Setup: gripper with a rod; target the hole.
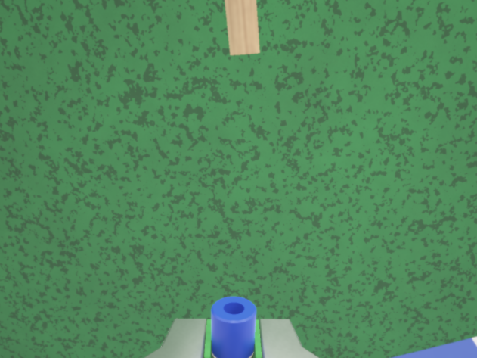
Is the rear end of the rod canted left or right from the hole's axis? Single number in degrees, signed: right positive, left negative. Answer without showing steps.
-8

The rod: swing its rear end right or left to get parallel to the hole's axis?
right

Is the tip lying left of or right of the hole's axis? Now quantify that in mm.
right, 1 mm

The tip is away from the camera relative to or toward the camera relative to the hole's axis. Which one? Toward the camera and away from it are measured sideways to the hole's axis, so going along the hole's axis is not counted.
toward

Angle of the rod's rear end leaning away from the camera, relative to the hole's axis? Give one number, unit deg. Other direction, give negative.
0

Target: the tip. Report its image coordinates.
(244, 53)

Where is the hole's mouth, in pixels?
(234, 308)

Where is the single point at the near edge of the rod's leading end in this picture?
(245, 54)

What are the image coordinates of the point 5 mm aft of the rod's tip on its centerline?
(241, 16)

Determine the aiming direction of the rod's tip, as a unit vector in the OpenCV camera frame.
[0.07, 0.87, 0.49]

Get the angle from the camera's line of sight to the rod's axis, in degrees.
89°

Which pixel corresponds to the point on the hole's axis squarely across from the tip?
(241, 52)

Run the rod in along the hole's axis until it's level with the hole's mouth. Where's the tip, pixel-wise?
(235, 323)
